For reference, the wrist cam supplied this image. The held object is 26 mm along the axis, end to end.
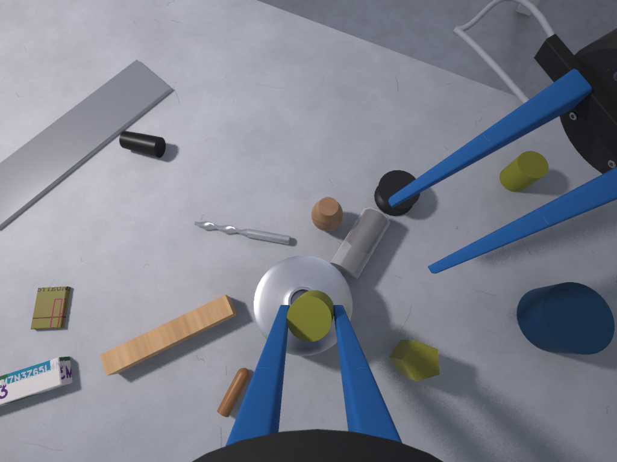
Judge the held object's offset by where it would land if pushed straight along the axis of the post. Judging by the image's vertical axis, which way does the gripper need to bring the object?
Up
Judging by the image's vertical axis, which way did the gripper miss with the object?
Down
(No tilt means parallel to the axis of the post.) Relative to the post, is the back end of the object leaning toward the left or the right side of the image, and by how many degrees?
Toward the left side, 8 degrees
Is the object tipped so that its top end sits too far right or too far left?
left
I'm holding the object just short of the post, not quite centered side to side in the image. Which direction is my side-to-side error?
Rightward.
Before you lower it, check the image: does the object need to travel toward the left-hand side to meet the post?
Yes
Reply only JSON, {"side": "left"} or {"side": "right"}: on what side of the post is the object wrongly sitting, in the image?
{"side": "right"}
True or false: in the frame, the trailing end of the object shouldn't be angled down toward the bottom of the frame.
True
